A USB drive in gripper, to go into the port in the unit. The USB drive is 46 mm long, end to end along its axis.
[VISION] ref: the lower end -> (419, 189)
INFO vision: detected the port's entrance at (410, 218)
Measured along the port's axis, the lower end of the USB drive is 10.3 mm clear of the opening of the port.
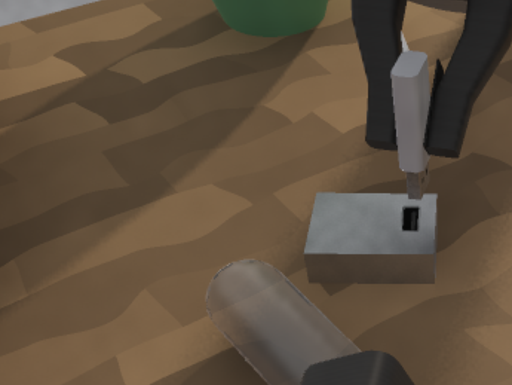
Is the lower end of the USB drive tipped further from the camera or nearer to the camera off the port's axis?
Nearer
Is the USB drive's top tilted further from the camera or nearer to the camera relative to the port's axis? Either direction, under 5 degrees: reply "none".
none
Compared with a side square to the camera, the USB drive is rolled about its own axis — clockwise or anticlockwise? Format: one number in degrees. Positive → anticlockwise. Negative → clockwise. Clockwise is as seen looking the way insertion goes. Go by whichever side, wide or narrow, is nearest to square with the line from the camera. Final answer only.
-17
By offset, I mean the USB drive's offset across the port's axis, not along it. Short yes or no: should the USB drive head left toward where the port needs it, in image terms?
Yes
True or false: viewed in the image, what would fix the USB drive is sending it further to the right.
False
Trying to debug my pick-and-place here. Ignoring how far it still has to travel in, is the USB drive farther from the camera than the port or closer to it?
Farther
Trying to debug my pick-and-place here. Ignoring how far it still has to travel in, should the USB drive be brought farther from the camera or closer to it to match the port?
Closer
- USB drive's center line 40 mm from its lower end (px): (410, 81)
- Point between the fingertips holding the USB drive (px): (412, 149)
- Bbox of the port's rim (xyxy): [402, 207, 419, 230]
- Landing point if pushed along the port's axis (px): (420, 213)
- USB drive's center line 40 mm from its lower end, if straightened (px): (413, 84)
